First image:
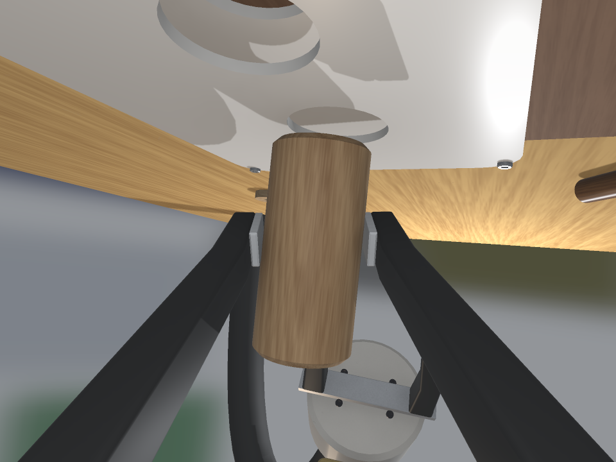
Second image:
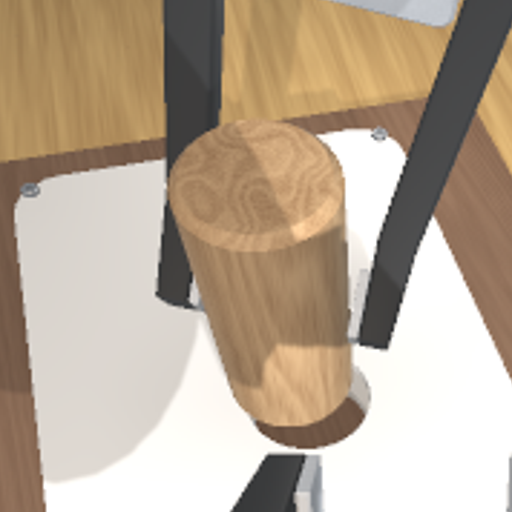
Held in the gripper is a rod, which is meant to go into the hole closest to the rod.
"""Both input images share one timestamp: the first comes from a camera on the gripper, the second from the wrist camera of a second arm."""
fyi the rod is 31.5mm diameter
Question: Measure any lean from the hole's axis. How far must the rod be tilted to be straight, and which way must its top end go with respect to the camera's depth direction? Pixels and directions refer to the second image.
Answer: 4.9 degrees, top end away from the camera

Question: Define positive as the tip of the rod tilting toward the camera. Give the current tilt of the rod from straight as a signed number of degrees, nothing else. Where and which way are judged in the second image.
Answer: -4.9

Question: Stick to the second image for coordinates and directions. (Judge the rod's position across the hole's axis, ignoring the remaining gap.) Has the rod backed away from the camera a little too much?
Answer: Yes

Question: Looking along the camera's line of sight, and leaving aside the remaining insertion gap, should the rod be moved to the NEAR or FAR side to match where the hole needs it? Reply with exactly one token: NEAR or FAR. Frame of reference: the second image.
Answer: NEAR

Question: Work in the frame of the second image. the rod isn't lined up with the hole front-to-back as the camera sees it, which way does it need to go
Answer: forward, toward the camera

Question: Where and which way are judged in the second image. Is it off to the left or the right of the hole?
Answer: left
